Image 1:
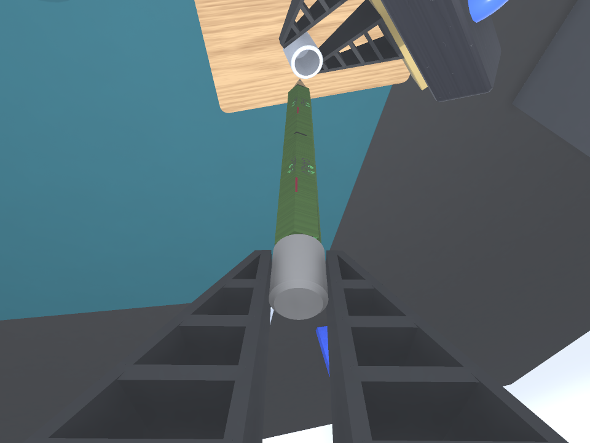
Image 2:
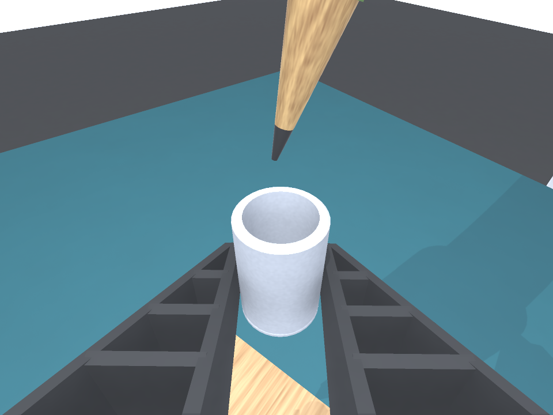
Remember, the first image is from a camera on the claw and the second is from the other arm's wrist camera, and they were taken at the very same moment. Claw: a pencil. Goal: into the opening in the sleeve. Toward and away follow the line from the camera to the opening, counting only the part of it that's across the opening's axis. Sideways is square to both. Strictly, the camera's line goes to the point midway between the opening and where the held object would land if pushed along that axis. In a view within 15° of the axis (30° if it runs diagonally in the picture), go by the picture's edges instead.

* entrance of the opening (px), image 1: [307, 62]
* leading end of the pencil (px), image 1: [299, 80]
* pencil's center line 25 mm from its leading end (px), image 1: [299, 95]
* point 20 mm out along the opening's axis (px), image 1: [316, 80]
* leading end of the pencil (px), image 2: [274, 159]
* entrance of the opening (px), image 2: [280, 215]
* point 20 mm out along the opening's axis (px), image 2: [281, 100]
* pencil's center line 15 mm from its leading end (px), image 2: [300, 72]
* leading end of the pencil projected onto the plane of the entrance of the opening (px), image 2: [274, 187]
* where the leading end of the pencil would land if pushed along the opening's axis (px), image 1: [297, 75]
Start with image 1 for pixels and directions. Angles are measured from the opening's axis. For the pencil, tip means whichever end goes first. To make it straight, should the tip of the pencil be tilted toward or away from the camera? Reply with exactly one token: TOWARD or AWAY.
TOWARD
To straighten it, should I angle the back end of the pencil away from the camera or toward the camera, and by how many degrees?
Away from the camera, 14 degrees
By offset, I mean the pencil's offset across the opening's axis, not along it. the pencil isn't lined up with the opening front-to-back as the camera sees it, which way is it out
back, away from the camera
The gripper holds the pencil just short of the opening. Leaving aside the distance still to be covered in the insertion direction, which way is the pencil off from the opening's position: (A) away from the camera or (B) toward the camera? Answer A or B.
A
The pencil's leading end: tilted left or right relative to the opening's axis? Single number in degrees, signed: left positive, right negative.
-6
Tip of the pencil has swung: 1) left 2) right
2
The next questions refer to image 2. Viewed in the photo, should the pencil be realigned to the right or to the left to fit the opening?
Right
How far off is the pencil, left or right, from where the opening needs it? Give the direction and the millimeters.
1 mm left
